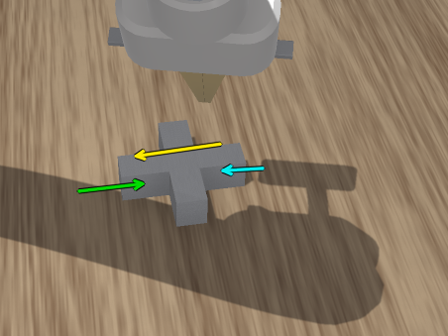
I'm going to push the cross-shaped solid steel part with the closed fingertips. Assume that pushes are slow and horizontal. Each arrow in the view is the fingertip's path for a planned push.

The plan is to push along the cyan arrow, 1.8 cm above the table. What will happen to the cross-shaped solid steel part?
It slides along with almost no turn.

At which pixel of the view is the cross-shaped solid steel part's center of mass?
(181, 171)

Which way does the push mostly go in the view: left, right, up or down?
left

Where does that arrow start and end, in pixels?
From (262, 168) to (223, 170)
